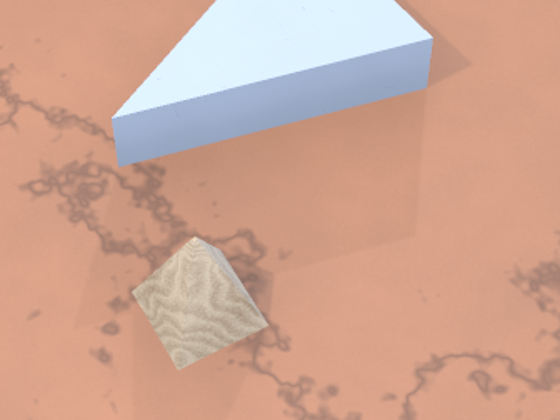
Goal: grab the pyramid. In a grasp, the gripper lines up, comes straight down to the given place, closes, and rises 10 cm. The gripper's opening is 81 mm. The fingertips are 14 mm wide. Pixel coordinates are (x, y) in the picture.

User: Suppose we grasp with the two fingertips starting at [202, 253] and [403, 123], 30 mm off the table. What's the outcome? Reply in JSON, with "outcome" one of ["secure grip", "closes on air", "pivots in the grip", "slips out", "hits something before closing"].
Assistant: {"outcome": "hits something before closing"}
